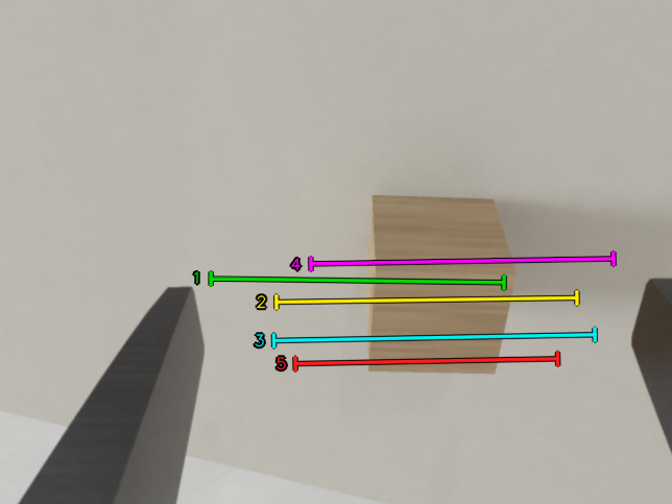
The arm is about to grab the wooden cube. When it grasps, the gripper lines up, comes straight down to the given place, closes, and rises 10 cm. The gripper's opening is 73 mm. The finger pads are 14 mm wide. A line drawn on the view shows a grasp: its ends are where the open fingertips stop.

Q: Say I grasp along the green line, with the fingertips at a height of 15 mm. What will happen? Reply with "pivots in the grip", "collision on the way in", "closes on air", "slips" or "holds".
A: holds
